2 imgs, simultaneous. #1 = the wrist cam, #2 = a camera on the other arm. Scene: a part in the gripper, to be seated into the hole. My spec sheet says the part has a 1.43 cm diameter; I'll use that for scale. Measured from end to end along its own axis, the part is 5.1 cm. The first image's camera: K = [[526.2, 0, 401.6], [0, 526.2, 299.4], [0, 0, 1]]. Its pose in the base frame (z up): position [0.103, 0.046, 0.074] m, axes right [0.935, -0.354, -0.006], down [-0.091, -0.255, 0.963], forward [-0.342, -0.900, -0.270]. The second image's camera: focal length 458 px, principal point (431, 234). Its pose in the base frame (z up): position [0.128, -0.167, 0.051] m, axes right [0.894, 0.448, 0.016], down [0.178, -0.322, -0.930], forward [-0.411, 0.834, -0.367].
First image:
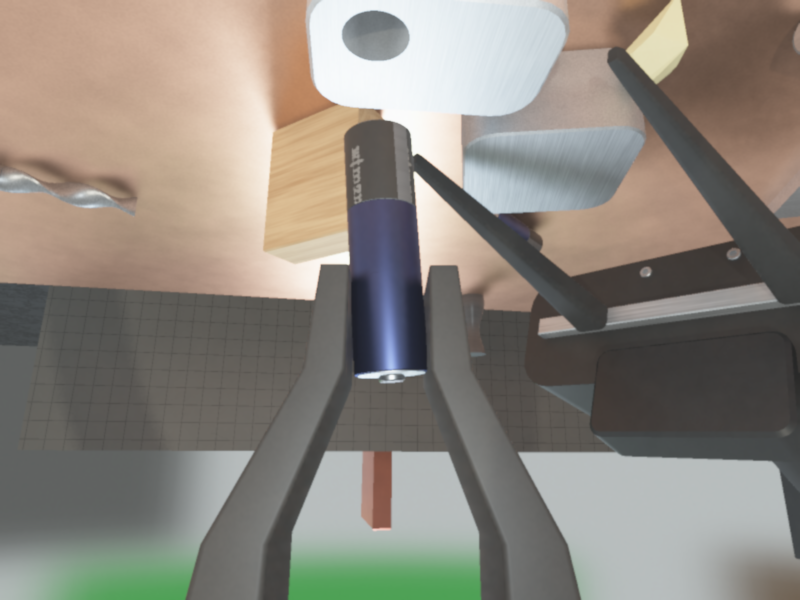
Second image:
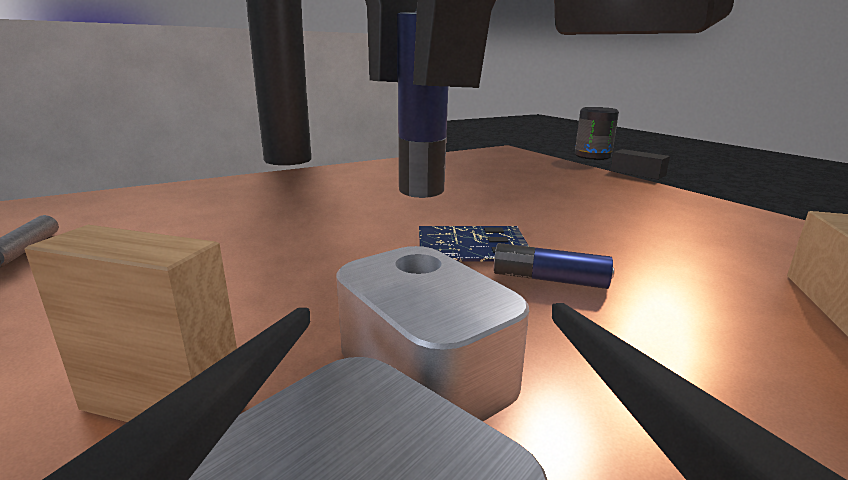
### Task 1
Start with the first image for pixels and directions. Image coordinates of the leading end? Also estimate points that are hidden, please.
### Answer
(377, 136)

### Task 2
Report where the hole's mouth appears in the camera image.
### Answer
(375, 37)

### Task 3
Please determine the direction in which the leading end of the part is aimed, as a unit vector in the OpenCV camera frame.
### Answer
[-0.06, -0.97, 0.22]

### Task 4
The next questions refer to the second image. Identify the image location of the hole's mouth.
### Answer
(418, 263)

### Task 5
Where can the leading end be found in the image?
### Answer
(421, 190)

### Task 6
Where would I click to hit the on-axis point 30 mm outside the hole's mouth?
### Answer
(418, 175)

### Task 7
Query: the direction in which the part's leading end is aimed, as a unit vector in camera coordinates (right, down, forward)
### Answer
[-0.02, 0.89, 0.45]

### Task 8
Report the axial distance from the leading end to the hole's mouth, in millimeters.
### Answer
25.6 mm

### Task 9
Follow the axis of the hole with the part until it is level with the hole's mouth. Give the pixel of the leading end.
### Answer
(421, 264)

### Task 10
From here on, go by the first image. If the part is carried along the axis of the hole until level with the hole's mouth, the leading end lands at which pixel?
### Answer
(379, 36)

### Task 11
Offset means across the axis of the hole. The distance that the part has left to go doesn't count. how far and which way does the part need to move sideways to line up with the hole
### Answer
0.9 mm left

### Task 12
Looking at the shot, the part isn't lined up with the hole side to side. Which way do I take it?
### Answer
Left

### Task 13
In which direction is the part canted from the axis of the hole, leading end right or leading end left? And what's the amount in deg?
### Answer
left, 4.1°

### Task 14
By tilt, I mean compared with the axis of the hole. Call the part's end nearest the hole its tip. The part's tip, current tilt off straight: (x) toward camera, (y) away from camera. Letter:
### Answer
x

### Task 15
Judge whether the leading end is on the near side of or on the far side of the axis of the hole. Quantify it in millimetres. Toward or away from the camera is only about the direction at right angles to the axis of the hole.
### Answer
near side, 0.4 mm
